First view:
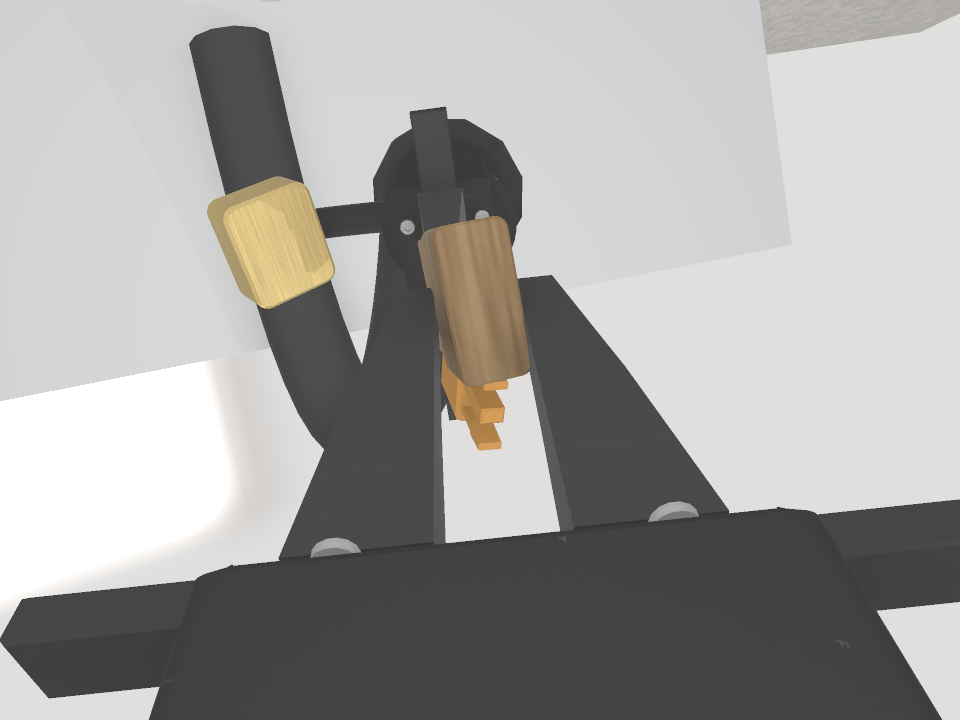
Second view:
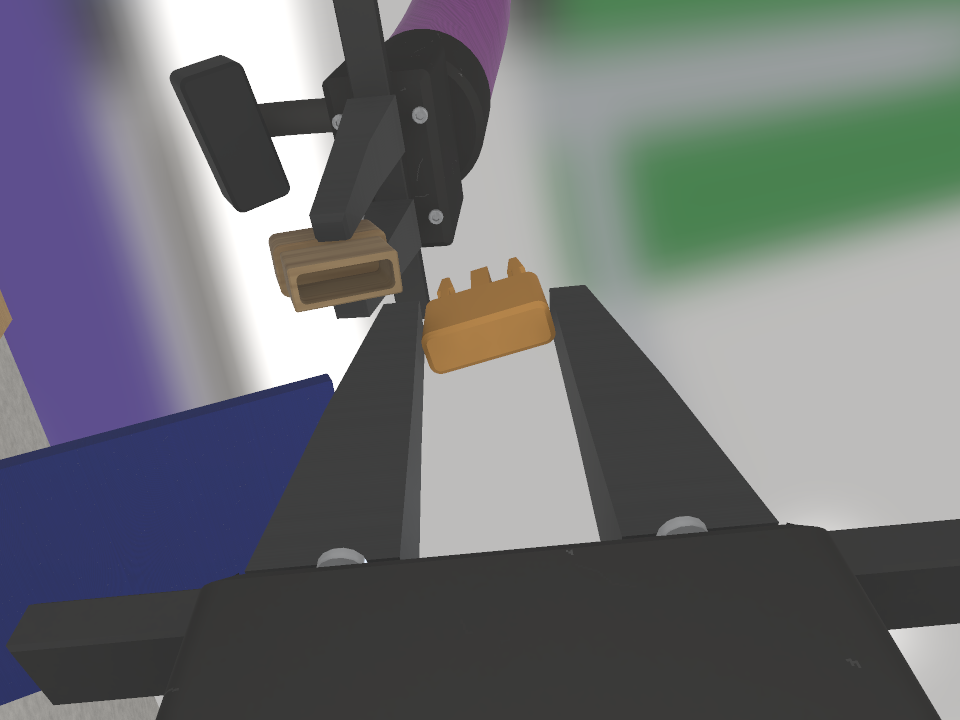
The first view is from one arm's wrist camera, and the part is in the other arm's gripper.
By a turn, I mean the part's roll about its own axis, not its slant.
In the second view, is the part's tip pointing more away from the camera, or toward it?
away
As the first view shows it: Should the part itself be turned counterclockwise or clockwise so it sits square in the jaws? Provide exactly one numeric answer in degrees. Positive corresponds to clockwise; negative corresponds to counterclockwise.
-12
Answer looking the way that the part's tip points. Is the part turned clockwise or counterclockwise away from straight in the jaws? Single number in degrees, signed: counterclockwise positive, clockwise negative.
12
